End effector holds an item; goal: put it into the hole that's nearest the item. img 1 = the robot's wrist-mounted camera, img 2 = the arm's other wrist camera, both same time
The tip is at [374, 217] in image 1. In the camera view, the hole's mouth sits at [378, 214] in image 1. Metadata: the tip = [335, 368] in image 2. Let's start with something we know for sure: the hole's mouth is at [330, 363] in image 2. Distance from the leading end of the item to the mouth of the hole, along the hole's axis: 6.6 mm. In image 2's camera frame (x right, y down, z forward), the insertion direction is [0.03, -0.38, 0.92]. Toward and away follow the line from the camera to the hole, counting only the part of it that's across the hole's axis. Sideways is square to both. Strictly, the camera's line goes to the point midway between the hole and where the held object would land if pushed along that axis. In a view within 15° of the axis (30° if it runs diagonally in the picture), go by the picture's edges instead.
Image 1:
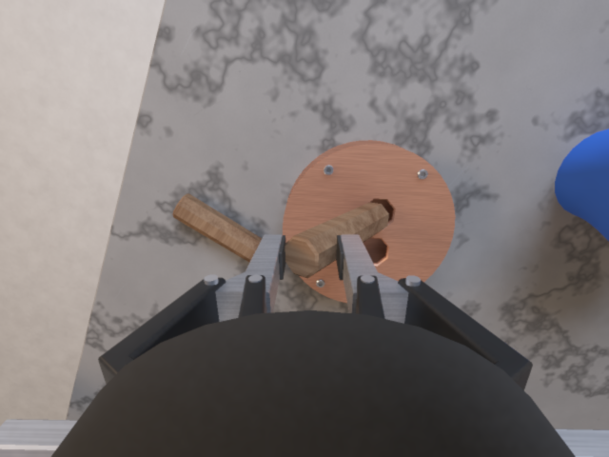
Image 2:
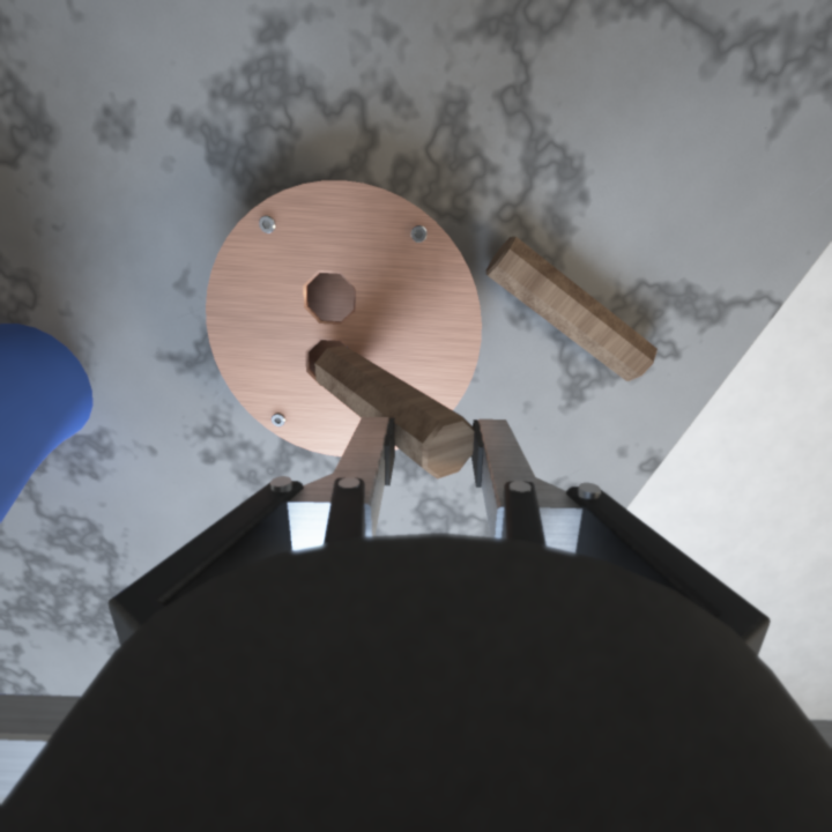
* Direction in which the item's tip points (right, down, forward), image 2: [-0.54, -0.37, 0.76]
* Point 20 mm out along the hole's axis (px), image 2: [320, 376]
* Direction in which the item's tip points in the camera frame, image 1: [0.58, -0.27, 0.77]
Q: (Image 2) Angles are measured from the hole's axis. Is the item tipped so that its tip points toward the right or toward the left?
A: Its tip points toward the left.
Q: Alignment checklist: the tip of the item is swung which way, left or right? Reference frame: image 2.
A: left
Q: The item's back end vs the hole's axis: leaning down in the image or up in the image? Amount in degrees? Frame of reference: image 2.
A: Down, 3°
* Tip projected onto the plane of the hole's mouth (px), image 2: [338, 364]
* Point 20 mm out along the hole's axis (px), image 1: [384, 224]
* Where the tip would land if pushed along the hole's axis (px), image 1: [373, 214]
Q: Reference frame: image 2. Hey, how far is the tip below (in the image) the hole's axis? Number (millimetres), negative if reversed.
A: 0.3
